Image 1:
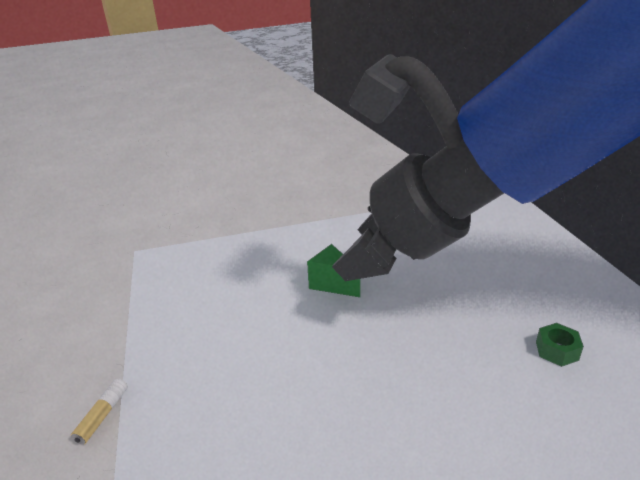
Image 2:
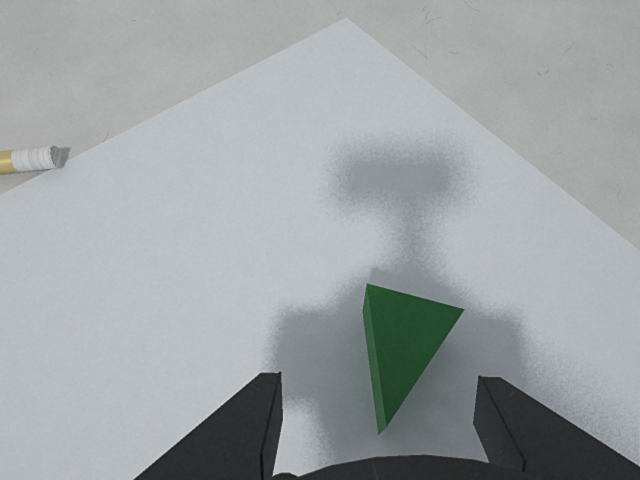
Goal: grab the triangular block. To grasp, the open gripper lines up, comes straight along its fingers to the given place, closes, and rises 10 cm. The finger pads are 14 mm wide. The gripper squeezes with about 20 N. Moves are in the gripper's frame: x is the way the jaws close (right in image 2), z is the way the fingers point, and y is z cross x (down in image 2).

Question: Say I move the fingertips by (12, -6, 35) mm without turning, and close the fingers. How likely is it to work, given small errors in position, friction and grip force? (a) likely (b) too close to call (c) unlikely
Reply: a

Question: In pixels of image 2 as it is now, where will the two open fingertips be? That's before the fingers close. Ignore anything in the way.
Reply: (330, 313) and (480, 315)
